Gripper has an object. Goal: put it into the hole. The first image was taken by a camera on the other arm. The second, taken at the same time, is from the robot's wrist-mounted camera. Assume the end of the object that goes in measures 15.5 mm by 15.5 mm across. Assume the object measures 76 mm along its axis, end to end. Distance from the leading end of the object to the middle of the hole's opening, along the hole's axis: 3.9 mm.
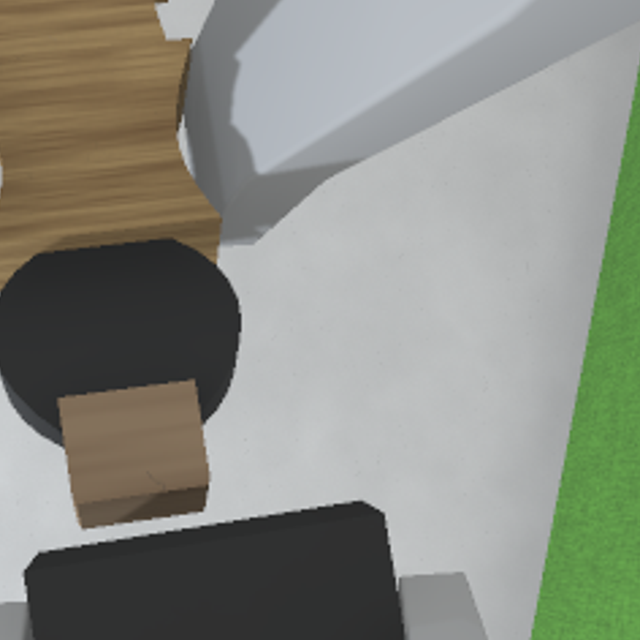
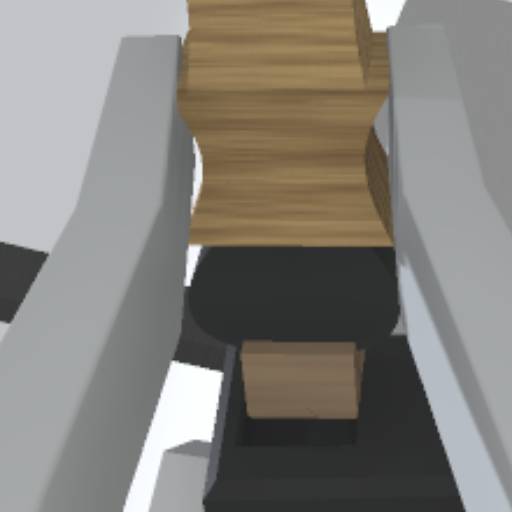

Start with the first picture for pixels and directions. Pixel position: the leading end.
[142, 508]
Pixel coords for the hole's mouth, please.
[133, 543]
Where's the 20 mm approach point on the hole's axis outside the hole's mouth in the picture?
[106, 374]
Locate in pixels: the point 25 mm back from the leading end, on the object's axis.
[112, 305]
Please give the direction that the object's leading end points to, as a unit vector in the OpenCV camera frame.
[0.17, 0.97, -0.19]
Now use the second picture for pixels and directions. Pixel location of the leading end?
[309, 379]
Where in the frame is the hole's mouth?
[300, 394]
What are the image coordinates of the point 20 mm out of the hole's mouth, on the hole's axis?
[286, 303]
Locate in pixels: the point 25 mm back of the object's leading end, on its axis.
[298, 243]
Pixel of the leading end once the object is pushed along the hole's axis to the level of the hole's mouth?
[311, 396]
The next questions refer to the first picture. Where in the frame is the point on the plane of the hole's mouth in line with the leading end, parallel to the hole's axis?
[148, 540]
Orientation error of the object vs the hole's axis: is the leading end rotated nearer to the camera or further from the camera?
nearer
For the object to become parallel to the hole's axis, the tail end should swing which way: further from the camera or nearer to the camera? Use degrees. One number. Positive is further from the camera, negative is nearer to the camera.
-8
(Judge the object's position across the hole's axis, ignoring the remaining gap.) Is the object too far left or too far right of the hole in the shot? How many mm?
Right, 1.7 mm
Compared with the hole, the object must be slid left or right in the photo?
Left
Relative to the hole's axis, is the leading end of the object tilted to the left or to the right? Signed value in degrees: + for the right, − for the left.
-1
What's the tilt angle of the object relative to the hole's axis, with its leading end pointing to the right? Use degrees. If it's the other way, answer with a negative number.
-1
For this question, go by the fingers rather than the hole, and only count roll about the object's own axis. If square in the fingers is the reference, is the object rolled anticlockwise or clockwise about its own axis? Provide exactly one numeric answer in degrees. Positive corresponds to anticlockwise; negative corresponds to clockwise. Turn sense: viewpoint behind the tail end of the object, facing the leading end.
-7
